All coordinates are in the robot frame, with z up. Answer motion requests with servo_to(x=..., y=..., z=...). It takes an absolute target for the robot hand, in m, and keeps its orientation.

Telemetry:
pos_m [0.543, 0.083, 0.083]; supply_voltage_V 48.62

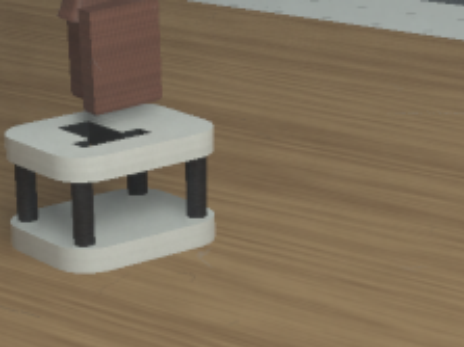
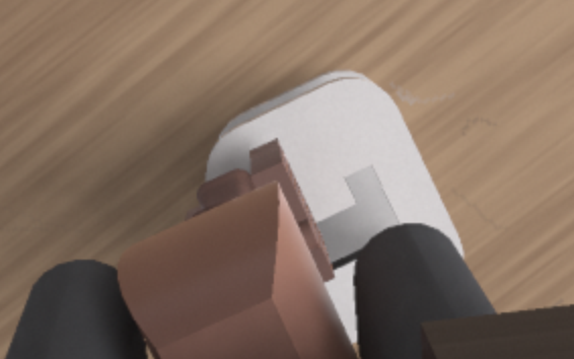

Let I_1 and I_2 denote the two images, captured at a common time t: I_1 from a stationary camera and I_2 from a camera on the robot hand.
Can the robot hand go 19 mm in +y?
servo_to(x=0.543, y=0.102, z=0.083)

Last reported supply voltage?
48.62 V
